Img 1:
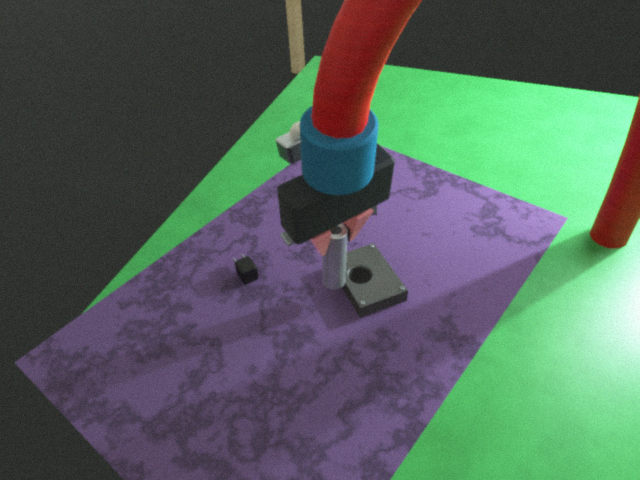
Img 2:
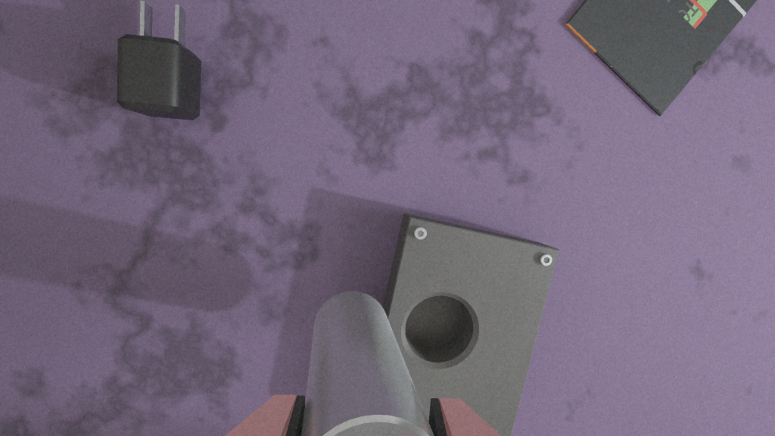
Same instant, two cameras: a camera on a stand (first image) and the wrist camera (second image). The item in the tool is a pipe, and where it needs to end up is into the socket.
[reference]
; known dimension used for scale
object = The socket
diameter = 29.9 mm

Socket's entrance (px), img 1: (359, 274)
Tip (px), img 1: (333, 280)
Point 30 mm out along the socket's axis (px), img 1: (360, 258)
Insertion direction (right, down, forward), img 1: [0.04, 0.72, 0.69]
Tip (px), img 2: (351, 327)
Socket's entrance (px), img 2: (440, 331)
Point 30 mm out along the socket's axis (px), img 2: (458, 362)
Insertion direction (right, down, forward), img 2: [-0.08, -0.10, 0.99]
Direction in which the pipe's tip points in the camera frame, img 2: [-0.14, -0.10, 0.99]
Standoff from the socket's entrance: 7.7 mm
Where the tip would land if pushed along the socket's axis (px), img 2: (351, 320)
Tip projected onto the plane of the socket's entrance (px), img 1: (333, 284)

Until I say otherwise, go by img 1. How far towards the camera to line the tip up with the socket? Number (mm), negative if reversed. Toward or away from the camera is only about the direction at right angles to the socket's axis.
-18.1

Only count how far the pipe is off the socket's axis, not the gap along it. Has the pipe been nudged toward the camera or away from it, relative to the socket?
Toward it

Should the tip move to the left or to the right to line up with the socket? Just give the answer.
Right

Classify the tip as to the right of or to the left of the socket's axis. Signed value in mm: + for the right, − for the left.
-33.7

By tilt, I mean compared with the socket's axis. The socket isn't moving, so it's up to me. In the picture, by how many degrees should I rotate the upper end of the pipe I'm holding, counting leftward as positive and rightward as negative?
2.5°

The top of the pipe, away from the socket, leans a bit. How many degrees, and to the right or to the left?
2.5° to the right

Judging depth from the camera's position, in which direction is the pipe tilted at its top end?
Away from the camera's position

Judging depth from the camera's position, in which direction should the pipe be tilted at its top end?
Toward the camera's position
